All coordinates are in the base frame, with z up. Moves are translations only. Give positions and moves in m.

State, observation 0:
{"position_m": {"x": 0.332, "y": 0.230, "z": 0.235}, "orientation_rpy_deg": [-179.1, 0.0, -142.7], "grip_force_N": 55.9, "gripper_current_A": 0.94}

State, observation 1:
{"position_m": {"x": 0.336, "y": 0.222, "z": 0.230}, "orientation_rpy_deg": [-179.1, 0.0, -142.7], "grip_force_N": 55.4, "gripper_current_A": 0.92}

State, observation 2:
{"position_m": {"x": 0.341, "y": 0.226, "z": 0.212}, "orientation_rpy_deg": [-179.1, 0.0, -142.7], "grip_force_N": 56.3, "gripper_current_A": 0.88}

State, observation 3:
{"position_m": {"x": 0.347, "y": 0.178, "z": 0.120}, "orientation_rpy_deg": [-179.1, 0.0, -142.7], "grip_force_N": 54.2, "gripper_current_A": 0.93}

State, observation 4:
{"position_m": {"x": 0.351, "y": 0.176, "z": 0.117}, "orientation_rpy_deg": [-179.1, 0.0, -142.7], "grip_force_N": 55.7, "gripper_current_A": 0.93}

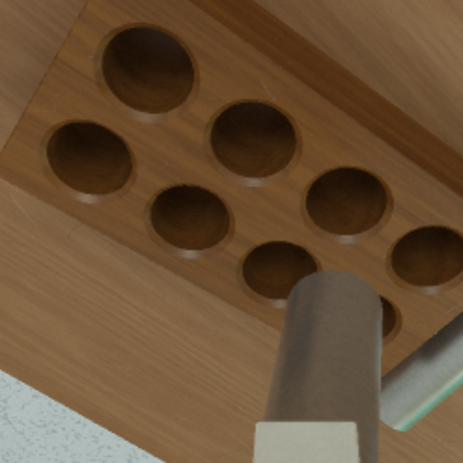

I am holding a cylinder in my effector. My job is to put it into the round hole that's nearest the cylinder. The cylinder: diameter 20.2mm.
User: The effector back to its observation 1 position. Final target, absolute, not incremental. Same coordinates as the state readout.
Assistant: {"x": 0.336, "y": 0.222, "z": 0.230}

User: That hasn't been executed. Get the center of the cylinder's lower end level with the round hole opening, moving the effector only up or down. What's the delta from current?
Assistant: {"x": 0.000, "y": 0.000, "z": -0.041}

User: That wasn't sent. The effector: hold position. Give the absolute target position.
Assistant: {"x": 0.351, "y": 0.176, "z": 0.117}
